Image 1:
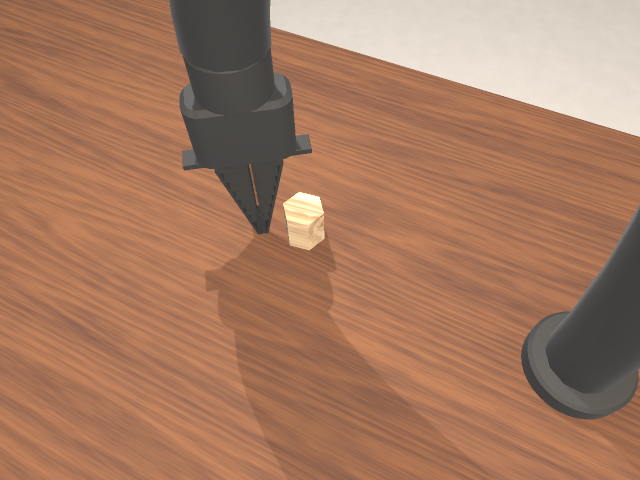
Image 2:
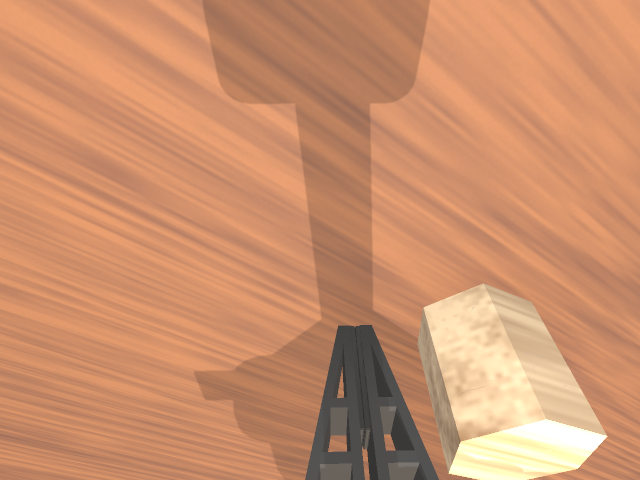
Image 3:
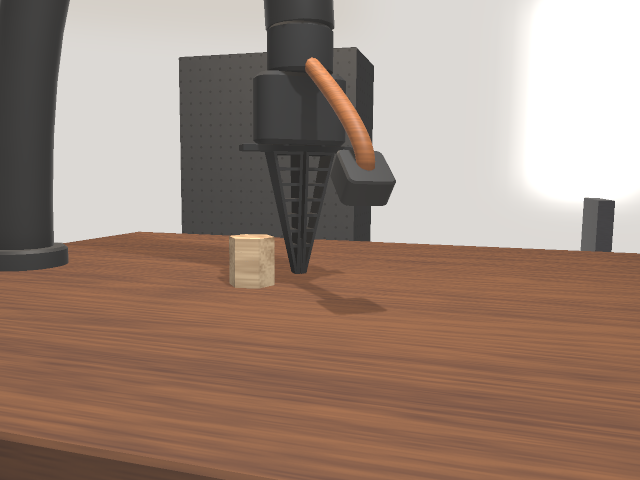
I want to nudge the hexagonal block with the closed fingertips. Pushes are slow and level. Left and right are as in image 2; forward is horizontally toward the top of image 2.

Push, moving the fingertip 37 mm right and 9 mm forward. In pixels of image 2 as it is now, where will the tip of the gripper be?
(473, 318)

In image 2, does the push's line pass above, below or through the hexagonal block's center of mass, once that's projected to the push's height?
Above it

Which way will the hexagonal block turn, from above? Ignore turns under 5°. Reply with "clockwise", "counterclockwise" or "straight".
clockwise
